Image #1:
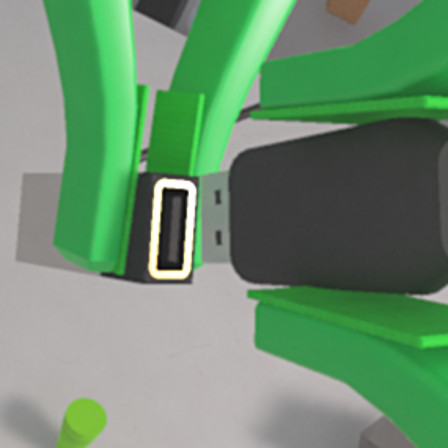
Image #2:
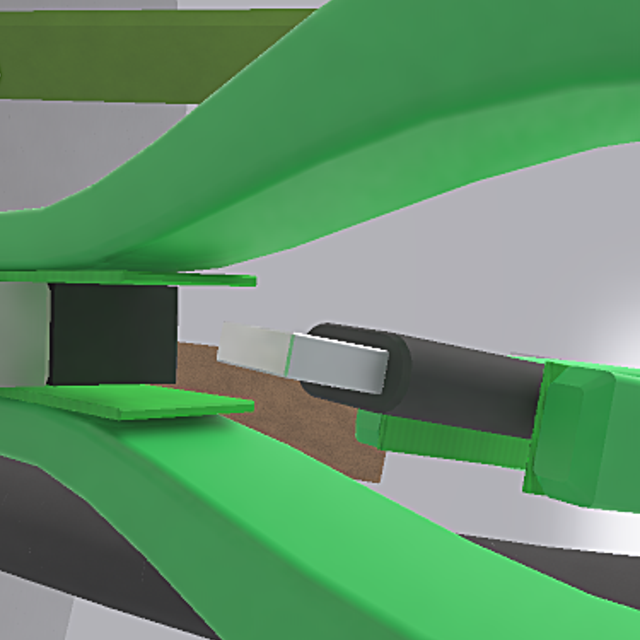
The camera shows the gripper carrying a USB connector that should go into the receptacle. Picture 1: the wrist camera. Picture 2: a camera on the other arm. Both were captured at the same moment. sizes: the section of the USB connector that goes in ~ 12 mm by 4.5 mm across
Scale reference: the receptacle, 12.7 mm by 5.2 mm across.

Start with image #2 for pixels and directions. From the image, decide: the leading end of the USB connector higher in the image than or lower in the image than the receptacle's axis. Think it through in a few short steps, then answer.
Tip at [251, 347], receptacle at [131, 330]
Gap along the axis ≈ 13.2 mm
Pushed straight in, it lands at [141, 347]
Its miss has a component of 17.6 px toward the bottom of the picture
Scale that way ≈ 10.21 px/mm
Offset = 17.6 / 10.21 = 1.7 mm
Answer: Lower
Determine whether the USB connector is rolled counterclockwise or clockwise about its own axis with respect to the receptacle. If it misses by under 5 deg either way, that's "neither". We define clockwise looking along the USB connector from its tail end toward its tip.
neither
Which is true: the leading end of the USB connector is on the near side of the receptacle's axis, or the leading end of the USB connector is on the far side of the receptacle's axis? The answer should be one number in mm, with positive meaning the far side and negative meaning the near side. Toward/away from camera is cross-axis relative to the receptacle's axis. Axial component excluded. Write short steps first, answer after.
Image #2: tip at [251, 347], receptacle at [131, 330]
Image #1: tip at [215, 218], receptacle at [172, 229]
Let g be the gap along the axis, d the offset away from image #2's camera, and s the offset downward in image #2
s ≈ 1.7 mm
In image #2 it looks 12.1 mm out along the axis: 0.84 g - 0.54 d + 0.01 s = 12.1
In image #1 it looks -1.9 mm across the axis (down is positive): 1.0 d - 0.03 s = -1.9
Solving: g = 13.2 mm, d = -1.8 mm
Answer: -1.8
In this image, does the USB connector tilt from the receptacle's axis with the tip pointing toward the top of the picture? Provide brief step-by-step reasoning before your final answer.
Tip at [251, 347]
30 mm back along its center line: [474, 389]
If it were straight, that would be at [464, 346]
The difference has a component of 42.6 px toward the bottom of the picture
At about 8.88 px/mm, that's 42.6 / 8.88 = 4.8 mm
Its tail end leans asin(4.8 / 30) = 9° that way, so its tip points toward the top of the picture
Answer: Yes
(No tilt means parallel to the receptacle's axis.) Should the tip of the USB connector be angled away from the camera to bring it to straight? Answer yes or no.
no
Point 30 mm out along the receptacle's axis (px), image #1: [302, 239]
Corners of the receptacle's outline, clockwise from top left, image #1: [160, 185], [190, 187], [184, 272], [154, 271]
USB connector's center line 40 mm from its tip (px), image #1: [392, 206]
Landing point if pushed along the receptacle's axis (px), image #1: [164, 215]
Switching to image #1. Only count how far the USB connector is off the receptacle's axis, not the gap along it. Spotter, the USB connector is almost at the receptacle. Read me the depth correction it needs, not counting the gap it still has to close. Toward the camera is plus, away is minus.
-1.6 mm
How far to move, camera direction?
1.6 mm away from the camera.
